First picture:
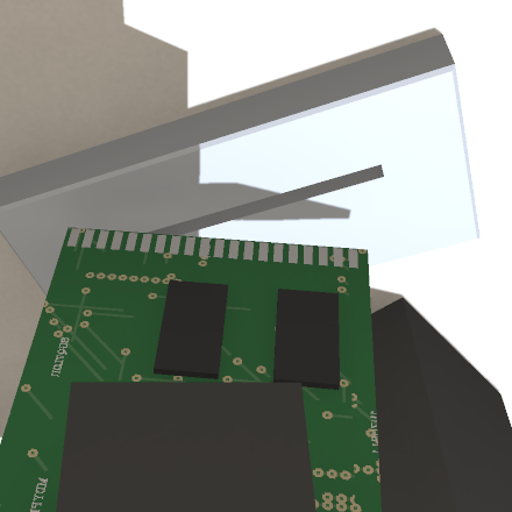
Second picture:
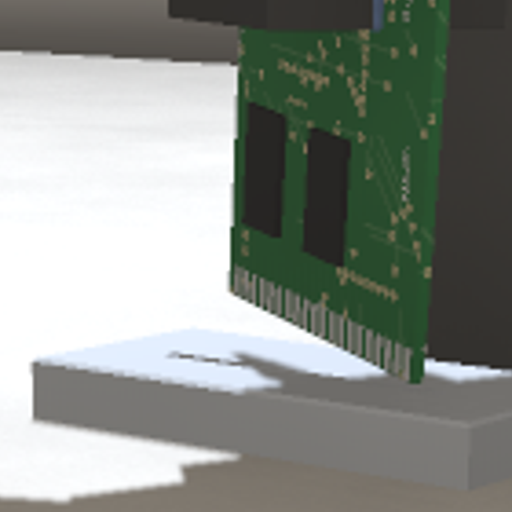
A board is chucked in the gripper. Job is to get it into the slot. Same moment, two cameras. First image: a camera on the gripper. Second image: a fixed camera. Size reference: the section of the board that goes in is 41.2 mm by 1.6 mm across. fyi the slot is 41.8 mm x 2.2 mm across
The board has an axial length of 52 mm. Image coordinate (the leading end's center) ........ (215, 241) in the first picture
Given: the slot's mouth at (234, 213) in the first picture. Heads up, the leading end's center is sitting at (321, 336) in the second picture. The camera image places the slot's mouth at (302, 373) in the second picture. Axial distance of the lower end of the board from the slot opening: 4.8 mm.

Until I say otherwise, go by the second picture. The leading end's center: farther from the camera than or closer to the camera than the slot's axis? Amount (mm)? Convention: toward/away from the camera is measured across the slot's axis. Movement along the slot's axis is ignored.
1.9 mm closer
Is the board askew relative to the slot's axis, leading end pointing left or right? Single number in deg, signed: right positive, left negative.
-3
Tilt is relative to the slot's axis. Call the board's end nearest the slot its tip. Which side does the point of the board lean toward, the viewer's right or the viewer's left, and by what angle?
The viewer's left, 3°
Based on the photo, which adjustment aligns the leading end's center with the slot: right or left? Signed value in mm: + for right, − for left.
-2.3
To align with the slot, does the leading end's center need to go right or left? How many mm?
2.3 mm left
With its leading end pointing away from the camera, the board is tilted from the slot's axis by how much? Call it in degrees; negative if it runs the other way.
6
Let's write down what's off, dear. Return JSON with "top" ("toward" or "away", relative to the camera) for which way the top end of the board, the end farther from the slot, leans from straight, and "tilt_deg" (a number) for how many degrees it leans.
{"top": "toward", "tilt_deg": 6}
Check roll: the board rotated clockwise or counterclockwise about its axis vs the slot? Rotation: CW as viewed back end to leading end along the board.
Clockwise
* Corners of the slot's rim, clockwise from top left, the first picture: (96, 247), (381, 164), (384, 176), (103, 257)
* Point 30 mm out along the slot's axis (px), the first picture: (247, 381)
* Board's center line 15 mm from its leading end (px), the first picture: (205, 321)
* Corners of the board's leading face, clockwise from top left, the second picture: (229, 293), (240, 292), (422, 383), (410, 384)
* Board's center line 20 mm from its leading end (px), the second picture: (330, 171)
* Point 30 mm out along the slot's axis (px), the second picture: (300, 122)
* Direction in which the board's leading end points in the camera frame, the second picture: [-0.10, 0.93, 0.36]
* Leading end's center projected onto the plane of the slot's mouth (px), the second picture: (321, 376)
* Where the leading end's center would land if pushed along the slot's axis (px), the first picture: (214, 218)
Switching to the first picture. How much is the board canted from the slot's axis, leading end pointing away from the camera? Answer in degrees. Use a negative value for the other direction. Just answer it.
1
